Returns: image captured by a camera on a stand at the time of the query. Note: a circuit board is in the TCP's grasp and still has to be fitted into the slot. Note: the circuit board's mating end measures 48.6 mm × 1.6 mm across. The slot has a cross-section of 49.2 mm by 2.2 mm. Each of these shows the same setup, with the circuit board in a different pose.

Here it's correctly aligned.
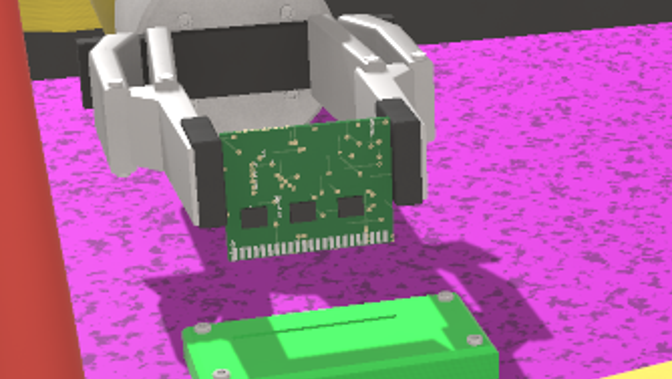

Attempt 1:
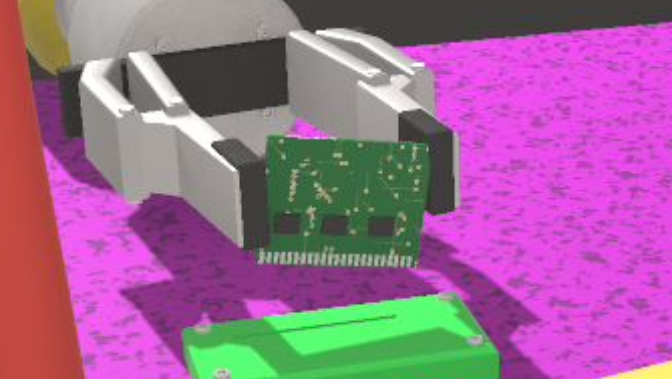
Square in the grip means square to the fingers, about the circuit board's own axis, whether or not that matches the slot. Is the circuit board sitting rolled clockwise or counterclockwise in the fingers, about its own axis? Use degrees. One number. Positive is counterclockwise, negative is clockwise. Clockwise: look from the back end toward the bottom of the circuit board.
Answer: -9

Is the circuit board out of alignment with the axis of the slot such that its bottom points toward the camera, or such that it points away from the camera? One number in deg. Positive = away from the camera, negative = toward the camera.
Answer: -2

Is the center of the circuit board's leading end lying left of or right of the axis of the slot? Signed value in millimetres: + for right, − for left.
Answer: 7

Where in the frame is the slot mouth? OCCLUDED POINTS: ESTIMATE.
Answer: (315, 326)

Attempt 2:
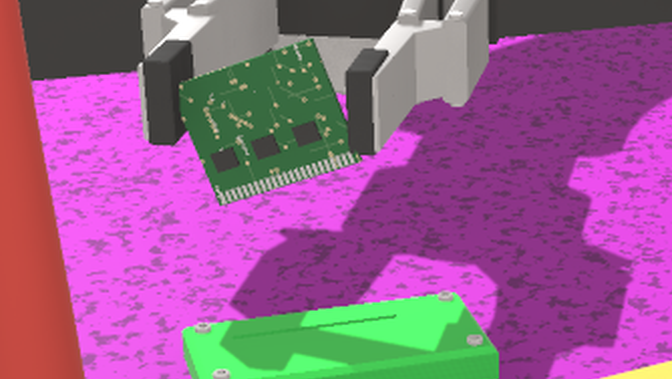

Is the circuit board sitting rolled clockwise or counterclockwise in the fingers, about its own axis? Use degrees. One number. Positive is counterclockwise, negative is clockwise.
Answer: -7

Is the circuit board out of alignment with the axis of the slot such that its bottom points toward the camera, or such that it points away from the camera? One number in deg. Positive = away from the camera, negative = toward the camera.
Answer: -11

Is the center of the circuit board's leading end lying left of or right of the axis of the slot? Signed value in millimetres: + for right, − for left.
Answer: -5

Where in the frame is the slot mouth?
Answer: (315, 326)
